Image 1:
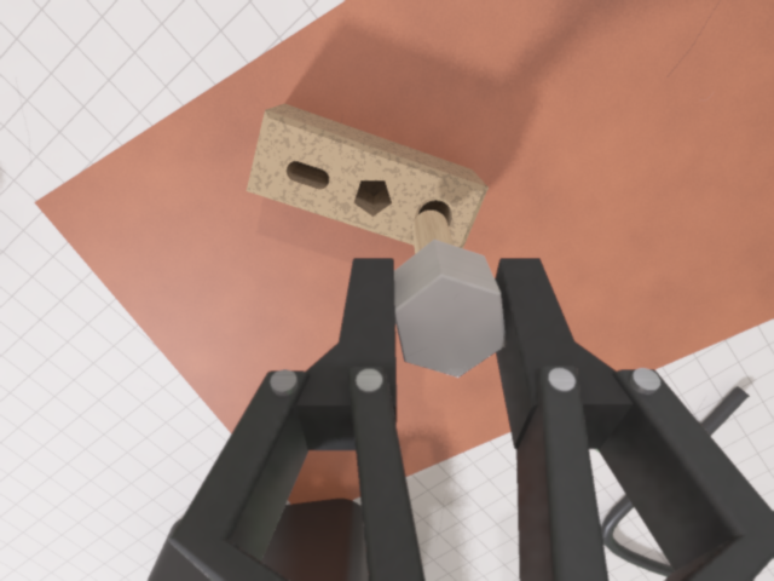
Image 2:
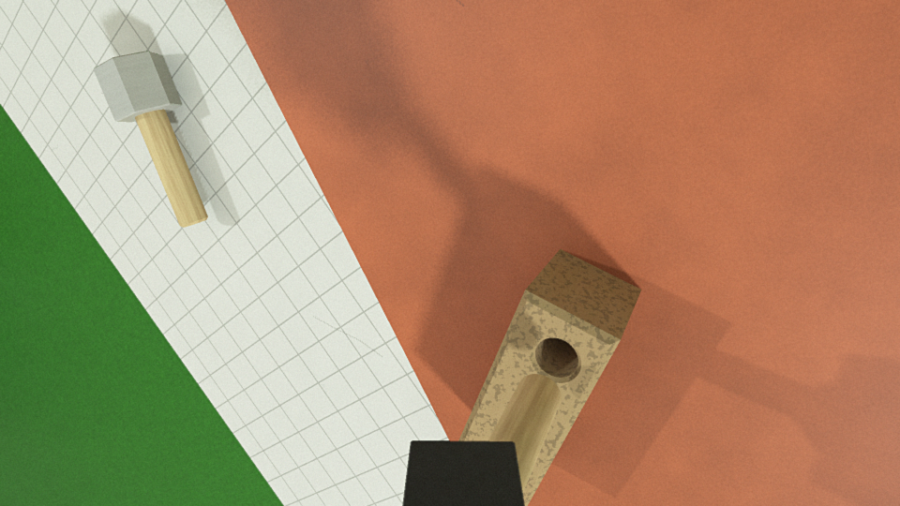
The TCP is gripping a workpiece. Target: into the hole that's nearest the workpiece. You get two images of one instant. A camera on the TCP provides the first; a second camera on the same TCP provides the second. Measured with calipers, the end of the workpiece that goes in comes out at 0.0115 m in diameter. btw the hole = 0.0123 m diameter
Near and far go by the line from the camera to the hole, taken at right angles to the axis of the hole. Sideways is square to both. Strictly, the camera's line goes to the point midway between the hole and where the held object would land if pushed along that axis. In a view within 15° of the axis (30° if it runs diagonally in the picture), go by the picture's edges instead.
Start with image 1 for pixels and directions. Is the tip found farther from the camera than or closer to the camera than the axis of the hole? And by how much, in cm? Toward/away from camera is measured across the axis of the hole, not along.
0.1 cm closer
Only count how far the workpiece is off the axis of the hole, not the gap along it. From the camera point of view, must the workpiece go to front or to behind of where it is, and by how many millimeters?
To behind, 1 mm
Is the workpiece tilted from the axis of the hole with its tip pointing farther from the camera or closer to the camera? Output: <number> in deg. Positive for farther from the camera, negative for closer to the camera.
-1.8
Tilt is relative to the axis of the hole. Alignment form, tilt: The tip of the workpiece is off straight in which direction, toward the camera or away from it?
The tip is off straight by 1.8° toward the camera.
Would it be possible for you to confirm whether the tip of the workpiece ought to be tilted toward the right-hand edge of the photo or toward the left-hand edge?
It ought to be tilted toward the left-hand edge.
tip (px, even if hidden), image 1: (429, 226)
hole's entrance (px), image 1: (435, 217)
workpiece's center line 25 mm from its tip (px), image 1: (435, 254)
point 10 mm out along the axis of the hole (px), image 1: (438, 225)
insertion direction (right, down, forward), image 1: [-0.01, -0.40, 0.92]
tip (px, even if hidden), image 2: (540, 391)
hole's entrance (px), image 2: (555, 359)
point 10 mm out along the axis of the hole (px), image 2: (544, 377)
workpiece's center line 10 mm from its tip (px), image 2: (529, 413)
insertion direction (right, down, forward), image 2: [0.43, -0.32, 0.84]
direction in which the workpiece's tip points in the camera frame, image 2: [0.39, -0.35, 0.85]
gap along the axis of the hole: 1.2 cm
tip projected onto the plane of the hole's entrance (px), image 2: (553, 368)
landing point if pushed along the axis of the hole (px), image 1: (426, 216)
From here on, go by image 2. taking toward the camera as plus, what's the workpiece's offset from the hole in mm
-3 mm
